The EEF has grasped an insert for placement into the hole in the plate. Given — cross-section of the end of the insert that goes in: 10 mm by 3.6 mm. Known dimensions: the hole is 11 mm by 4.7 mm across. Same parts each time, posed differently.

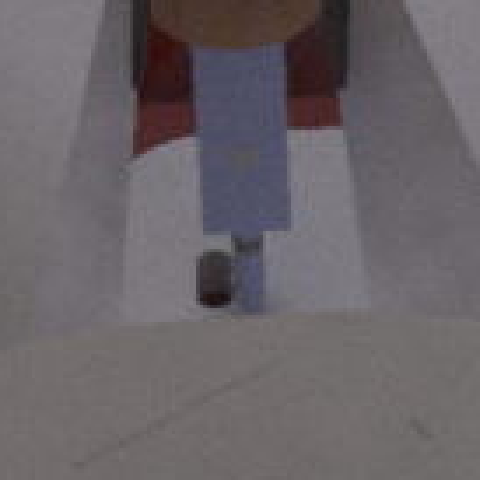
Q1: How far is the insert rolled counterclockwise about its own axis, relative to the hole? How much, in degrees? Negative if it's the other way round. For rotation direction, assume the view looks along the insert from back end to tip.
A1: 0

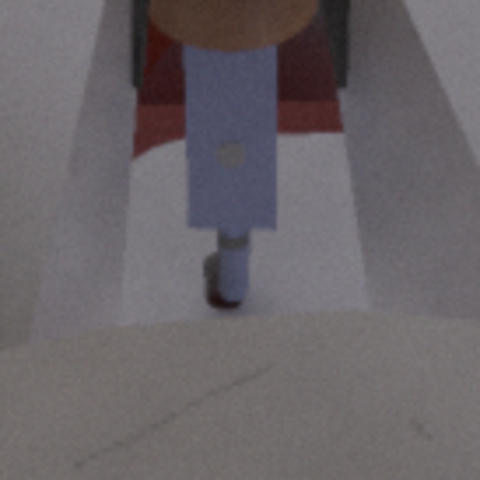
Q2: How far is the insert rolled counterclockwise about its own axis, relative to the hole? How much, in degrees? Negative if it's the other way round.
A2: -6
